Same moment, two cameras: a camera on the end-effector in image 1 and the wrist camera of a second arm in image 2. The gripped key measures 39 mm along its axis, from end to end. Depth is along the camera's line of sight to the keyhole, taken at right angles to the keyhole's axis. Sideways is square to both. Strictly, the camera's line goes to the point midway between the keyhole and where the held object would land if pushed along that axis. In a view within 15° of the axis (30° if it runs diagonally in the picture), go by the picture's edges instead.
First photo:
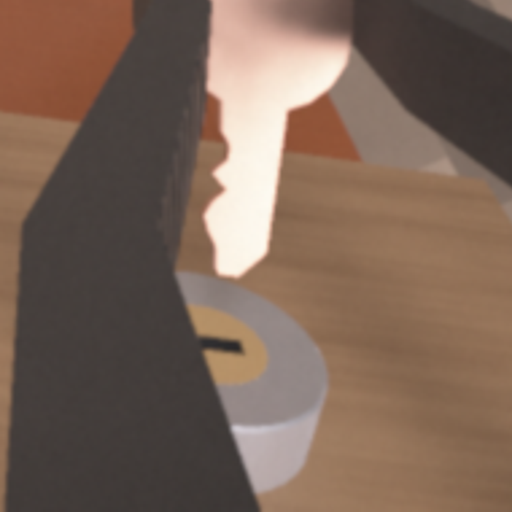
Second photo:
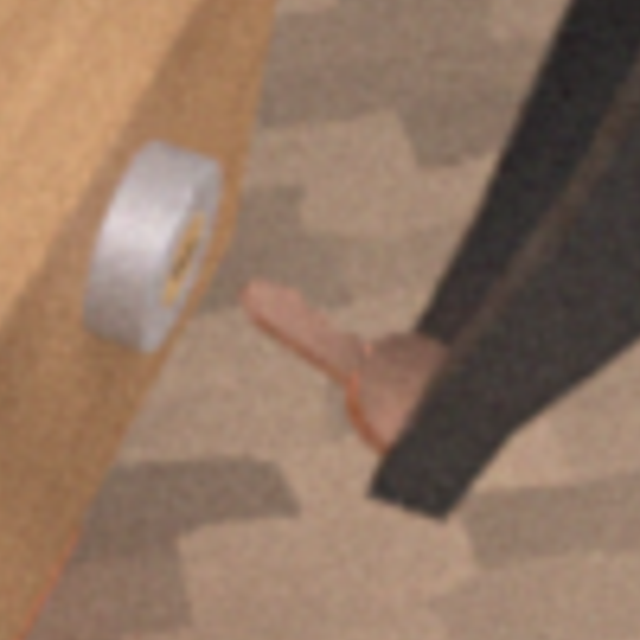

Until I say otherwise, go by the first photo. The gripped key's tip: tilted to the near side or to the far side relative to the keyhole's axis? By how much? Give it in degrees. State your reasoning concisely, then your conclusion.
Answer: If it were straight, the gripped key would be seen about 57° from end-on
It's seen about 78° from end-on
Its back end leans 78 - 57 = 21° to the far side, so its tip points to the near side
Answer: 21° to the near side

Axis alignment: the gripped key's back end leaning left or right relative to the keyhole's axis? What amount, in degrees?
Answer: 6° left

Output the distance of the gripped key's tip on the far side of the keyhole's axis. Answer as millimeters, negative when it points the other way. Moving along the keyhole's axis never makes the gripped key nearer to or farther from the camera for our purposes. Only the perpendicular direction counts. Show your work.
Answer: The first photo: tip at (225, 271), keyhole at (208, 343)
The second photo: tip at (246, 286), keyhole at (183, 260)
Let g be the gap along the axis, d the offset away from the first photo's camera, and s the offset to the right in the first photo
s ≈ -0.2 mm
In the first photo it looks 8.2 mm out along the axis: 0.81 g + 0.58 d = 8.2
In the second photo it looks 0.5 mm across the axis (down is positive): 0.86 d + 0.51 s = 0.5
Solving: g = 9.6 mm, d = 0.7 mm
Answer: 0.7

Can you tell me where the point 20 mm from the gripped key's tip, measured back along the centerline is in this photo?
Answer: (250, 99)

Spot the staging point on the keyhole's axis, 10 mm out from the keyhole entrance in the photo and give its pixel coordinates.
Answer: (227, 272)

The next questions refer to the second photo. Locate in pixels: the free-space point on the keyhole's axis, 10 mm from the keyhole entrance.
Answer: (250, 284)

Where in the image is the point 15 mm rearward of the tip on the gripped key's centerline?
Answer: (333, 346)

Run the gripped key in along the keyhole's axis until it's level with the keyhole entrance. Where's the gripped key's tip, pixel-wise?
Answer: (183, 263)

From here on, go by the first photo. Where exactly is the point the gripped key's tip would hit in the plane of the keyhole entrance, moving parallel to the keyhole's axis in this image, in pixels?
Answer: (207, 339)

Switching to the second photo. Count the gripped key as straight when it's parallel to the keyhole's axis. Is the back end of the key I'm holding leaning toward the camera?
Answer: No.

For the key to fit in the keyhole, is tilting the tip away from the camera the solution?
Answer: Yes
